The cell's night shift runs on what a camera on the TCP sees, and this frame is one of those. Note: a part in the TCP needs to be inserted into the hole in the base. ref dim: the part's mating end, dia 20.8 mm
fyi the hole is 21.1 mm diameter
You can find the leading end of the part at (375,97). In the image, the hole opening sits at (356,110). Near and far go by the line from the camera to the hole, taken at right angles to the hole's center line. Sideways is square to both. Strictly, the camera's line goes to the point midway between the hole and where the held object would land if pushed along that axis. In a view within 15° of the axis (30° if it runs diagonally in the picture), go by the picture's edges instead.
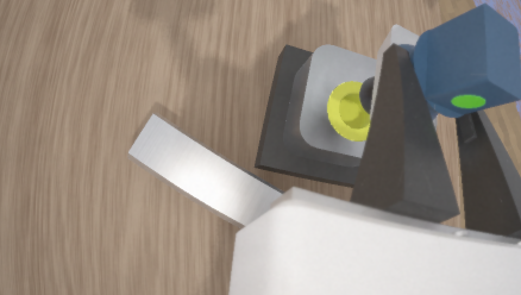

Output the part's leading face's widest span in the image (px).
39 px
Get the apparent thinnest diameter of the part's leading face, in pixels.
30 px
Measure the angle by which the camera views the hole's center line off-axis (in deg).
29 degrees
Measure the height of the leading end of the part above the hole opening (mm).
26 mm
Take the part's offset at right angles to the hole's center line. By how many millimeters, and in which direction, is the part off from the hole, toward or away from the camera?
2 mm toward the camera
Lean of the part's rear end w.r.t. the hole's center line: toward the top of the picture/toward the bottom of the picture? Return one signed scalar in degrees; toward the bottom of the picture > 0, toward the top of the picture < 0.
+7
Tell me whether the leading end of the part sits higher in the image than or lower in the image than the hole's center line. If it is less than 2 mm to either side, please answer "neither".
neither
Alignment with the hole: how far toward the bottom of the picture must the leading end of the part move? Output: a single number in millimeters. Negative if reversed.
+1
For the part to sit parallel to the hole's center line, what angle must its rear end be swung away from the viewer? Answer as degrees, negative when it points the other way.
-7
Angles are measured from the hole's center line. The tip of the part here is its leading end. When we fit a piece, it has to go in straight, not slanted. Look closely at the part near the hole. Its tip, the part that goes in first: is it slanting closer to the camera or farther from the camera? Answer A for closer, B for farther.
A
